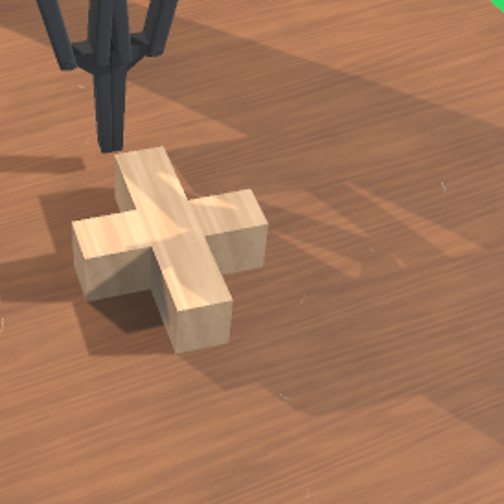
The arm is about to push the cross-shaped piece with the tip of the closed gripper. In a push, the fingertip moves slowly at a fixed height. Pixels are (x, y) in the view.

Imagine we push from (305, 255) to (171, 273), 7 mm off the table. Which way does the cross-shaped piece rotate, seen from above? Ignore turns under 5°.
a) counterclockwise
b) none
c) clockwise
c
